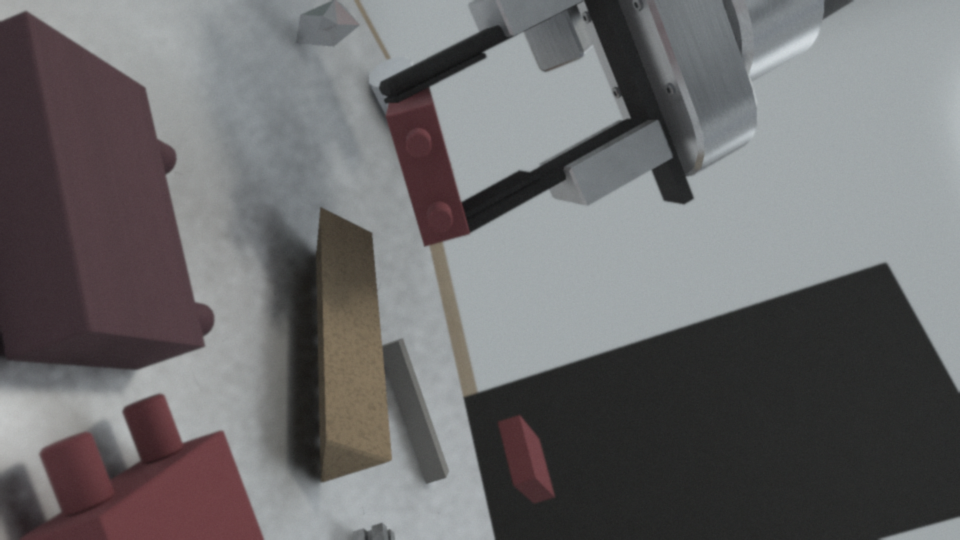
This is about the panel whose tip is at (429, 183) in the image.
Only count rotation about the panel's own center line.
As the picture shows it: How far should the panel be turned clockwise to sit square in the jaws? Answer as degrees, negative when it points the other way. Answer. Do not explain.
-10
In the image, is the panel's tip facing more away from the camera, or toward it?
Toward
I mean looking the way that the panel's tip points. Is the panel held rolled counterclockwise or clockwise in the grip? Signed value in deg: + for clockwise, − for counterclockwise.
-10
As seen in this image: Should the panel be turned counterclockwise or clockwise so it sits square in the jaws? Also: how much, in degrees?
Counterclockwise, 10°
